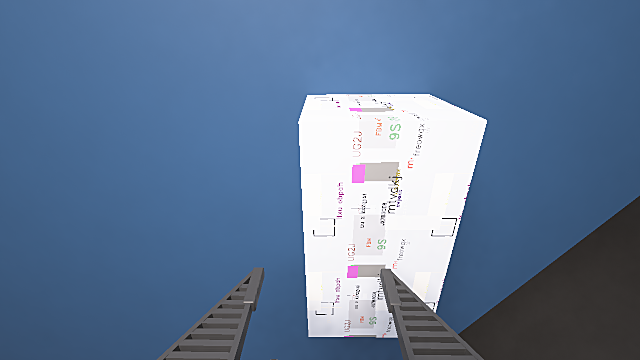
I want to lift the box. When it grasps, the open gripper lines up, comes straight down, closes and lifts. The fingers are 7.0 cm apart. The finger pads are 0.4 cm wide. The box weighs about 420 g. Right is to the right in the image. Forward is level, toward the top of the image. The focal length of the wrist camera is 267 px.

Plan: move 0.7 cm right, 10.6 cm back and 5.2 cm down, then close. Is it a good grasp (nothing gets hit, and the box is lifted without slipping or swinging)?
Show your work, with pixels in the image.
Open fingertips: (292, 313) and (366, 314)
Their height above the table: 6.3 cm
Way in: clear.
Between the pads: nothing. They close 0.6 cm to the side of it.
Answer: No
